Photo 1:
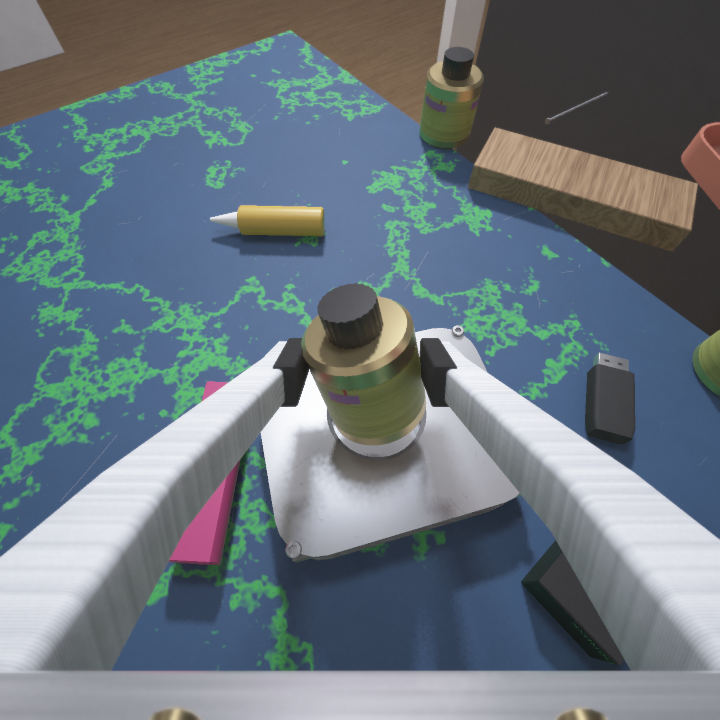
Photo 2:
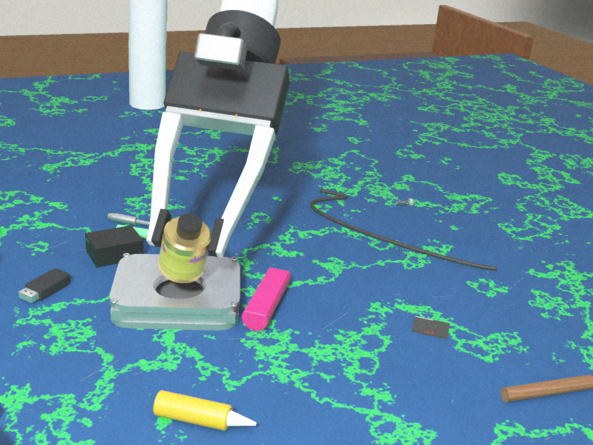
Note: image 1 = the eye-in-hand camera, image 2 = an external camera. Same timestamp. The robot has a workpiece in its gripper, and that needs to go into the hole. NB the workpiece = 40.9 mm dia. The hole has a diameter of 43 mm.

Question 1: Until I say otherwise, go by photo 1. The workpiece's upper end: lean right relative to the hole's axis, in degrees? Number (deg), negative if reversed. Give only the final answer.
-14
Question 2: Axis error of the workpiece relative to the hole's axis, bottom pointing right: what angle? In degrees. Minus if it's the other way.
14
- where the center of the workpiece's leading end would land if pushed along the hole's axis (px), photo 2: (180, 282)
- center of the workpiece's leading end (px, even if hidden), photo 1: (379, 406)
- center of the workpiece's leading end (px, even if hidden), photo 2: (181, 267)
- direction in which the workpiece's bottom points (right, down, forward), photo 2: [-0.24, 0.70, 0.68]
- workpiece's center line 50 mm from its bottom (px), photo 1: (352, 319)
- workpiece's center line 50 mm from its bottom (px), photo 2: (189, 228)
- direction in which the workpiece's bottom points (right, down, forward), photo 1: [0.22, 0.68, 0.70]
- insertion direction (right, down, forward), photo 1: [0.00, 0.49, 0.87]
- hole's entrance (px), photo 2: (179, 284)
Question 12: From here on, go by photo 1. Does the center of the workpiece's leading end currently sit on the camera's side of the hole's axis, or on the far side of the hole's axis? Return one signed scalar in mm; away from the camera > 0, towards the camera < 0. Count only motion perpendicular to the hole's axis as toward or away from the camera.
-4.5
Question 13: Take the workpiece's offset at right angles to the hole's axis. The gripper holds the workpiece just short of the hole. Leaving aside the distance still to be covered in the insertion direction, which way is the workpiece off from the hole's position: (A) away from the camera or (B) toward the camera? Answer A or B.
B
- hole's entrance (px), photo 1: (376, 410)
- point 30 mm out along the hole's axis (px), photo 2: (179, 255)
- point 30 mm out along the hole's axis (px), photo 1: (379, 382)
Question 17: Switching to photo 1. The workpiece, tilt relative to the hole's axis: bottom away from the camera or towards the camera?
towards
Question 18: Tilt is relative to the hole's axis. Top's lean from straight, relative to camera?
13° away from the camera.
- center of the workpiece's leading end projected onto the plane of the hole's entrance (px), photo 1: (377, 420)
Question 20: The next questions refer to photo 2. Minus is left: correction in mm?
-1.1 mm
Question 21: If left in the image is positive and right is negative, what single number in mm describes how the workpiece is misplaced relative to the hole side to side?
-1.1 mm
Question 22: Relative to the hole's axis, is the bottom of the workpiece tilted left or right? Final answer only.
left
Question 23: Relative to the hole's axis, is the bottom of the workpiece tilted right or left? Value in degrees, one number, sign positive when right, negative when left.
-7
